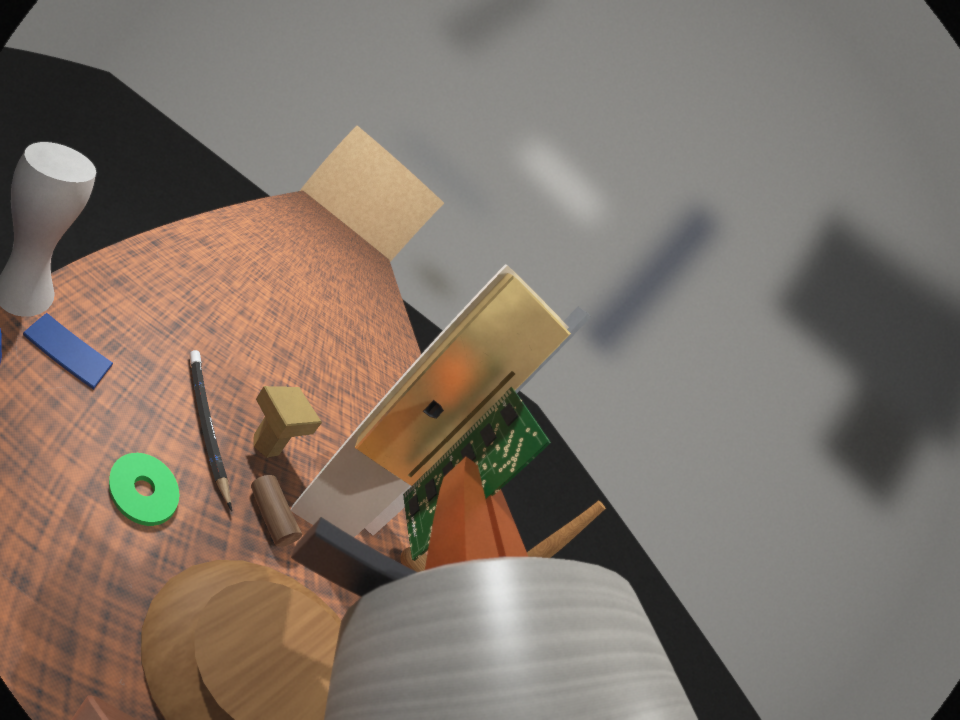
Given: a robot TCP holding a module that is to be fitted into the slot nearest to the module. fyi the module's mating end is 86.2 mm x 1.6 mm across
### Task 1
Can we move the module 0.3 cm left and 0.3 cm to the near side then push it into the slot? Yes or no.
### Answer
No. That move goes the wrong way. Swing the module's back end 7° left and 6° to the near side, pivoting on its leading end. Move the module 0.3 cm right and 0.3 cm to the near side. Then guide it straight in.
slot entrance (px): (458, 428)
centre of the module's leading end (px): (454, 445)
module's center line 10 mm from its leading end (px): (458, 457)
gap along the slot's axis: 1.3 cm
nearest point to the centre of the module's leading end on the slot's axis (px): (459, 440)
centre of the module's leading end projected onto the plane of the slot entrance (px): (452, 433)
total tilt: 9°
